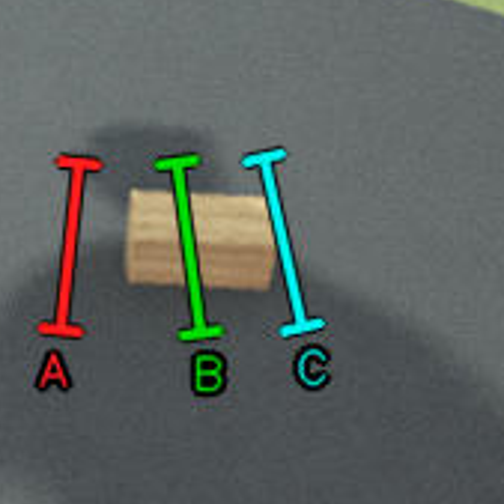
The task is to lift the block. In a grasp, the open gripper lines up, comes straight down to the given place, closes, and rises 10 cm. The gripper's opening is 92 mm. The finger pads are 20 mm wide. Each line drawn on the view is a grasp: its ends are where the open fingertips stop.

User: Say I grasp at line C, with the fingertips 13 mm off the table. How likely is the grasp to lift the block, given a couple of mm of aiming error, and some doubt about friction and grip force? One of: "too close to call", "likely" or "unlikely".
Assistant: likely
